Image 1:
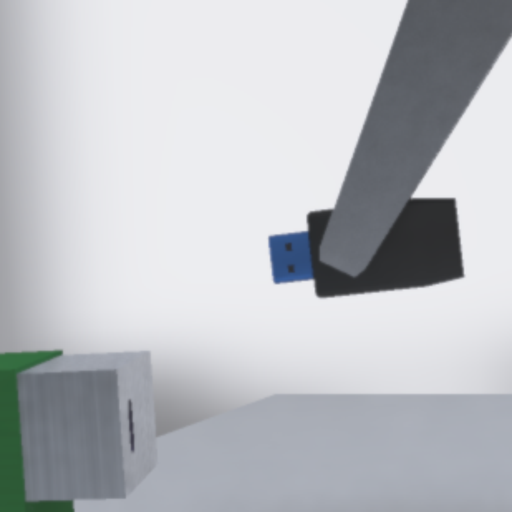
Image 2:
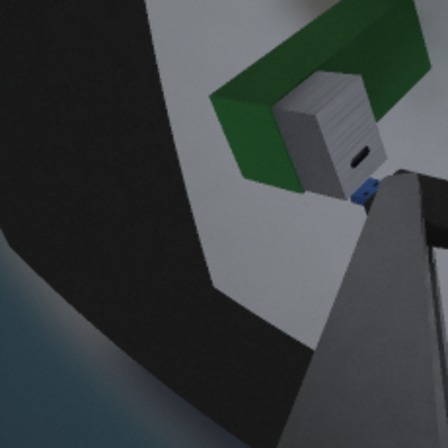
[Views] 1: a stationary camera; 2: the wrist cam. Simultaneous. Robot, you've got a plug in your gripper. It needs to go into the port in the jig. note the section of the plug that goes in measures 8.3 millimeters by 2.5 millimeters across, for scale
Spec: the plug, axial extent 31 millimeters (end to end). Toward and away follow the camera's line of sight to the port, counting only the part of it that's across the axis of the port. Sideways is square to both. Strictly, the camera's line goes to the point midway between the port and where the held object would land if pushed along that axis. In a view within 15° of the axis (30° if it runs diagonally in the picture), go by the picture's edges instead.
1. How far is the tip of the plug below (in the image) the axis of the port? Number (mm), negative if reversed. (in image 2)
8.1
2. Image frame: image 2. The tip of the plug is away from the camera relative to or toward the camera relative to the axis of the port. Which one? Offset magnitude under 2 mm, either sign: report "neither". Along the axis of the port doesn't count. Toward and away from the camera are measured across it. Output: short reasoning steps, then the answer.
Image 2: tip at [361, 190], port at [360, 157]
Image 1: tip at [271, 260], port at [131, 426]
Let g be the gap along the axis, d the offset away from image 2's camera, and s the offset downward in image 2
s ≈ 8.1 mm
In image 2 it looks 1.5 mm out along the axis: 0.79 g + 0.62 d - 0.02 s = 1.5
In image 1 it looks 24.6 mm out along the axis: 0.98 g - 0.12 d - 0.17 s = 24.6
Solving: g = 23.2 mm, d = -26.9 mm
So: Toward
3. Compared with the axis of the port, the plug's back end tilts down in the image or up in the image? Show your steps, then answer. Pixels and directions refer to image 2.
Tip at [361, 190]
20 mm back along its center line: [432, 210]
If it were straight, that would be at [435, 205]
The difference has a component of 5.7 px down in the image
At about 4.63 px/mm, that's 5.7 / 4.63 = 1.2 mm
Its back end leans asin(1.2 / 20) = 3° that way, so its tip points up in the image
So: Down
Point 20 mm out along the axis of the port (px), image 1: [253, 421]
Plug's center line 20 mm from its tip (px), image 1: [391, 245]
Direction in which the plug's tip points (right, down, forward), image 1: [-0.96, 0.11, 0.24]
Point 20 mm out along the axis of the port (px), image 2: [419, 168]
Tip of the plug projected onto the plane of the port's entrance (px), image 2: [288, 173]
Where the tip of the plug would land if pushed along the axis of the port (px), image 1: [135, 268]
